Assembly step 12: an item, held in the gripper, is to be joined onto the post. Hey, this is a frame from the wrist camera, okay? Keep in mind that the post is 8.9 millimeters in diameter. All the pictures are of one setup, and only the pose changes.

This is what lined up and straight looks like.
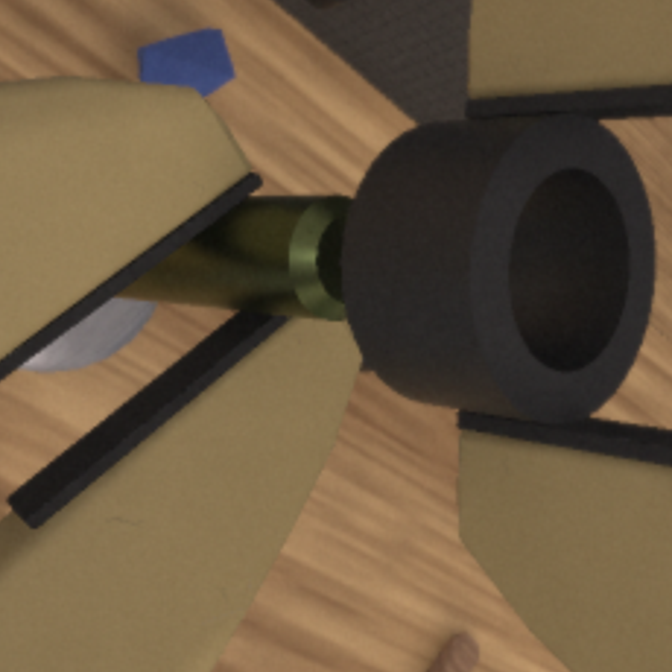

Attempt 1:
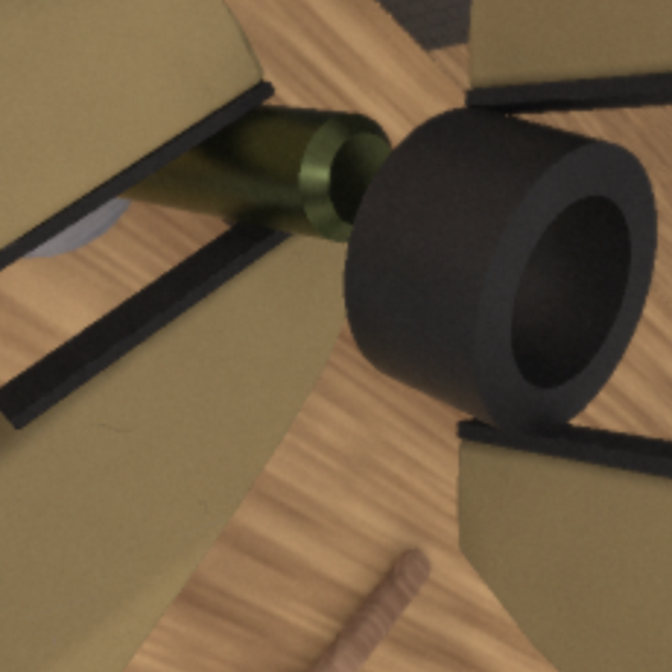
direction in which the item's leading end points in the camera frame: [-0.79, -0.30, 0.54]
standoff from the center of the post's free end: 7.5 mm
